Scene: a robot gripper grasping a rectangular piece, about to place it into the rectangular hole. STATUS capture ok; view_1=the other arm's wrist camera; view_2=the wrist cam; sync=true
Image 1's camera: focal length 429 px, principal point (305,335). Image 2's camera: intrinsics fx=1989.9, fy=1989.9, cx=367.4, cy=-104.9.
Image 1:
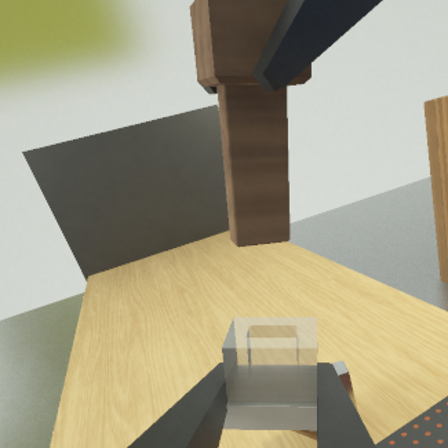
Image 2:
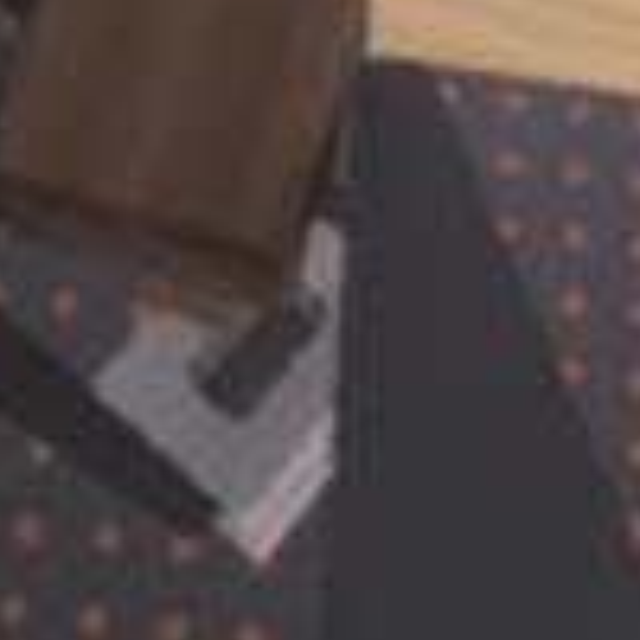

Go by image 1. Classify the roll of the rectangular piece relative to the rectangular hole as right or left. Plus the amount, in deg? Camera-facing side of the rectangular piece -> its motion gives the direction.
23° right
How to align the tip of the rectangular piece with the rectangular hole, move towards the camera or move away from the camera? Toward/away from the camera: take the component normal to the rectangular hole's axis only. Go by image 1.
away
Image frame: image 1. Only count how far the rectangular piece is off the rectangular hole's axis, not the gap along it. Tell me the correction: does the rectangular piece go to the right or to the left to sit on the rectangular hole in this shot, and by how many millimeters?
To the right, 1.8 millimeters
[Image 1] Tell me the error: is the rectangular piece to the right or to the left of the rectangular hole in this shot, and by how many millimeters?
To the left, 1.8 millimeters
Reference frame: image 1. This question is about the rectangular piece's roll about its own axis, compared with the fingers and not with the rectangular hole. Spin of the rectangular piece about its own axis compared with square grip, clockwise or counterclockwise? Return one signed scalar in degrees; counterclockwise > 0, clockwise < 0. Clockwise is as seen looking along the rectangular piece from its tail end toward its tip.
-14
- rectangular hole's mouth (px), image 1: (272,331)
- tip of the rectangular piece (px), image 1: (260,240)
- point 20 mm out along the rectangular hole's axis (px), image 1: (269,255)
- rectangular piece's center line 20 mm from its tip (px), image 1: (254,142)
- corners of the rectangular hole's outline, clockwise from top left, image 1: (249,325), (298,325), (297,338), (245,337)
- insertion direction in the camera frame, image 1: [0.01, 0.88, 0.47]
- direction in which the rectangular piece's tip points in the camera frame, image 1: [0.01, 0.88, 0.47]
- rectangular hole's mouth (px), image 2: (257,341)
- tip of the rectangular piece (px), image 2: (219,242)
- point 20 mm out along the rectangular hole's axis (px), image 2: (247,298)
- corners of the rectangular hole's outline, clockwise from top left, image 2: (275,257), (336,308), (239,428), (177,375)
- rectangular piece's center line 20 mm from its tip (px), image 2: (202,178)
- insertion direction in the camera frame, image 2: [-0.01, 0.37, 0.93]
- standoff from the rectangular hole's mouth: 24.5 mm
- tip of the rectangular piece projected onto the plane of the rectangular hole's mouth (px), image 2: (236,302)
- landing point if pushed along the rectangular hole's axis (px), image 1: (265,338)
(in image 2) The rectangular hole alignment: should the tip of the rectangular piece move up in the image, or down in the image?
down
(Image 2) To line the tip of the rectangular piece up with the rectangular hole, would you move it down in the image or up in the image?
down
